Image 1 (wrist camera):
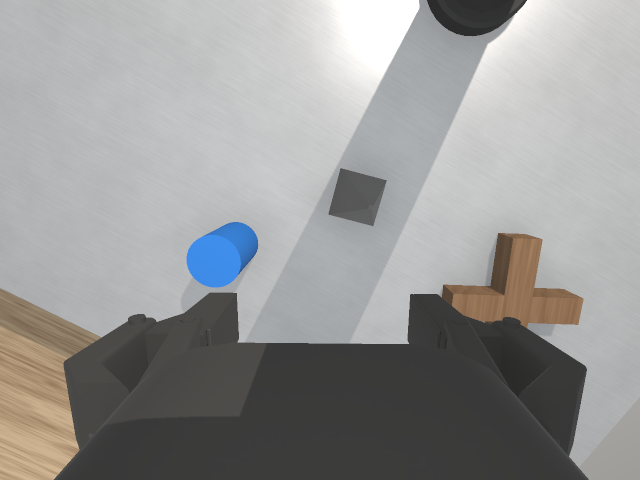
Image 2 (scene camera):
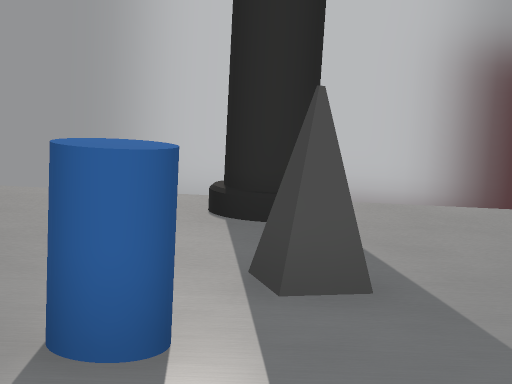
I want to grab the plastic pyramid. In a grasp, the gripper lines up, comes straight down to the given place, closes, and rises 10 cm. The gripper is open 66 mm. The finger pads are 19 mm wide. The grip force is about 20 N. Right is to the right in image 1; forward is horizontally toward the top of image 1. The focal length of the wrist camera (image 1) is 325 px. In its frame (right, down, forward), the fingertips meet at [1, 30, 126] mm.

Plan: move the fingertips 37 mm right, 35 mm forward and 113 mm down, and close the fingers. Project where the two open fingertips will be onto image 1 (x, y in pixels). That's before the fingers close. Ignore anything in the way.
[329, 201] and [422, 201]

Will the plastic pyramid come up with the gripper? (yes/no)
no
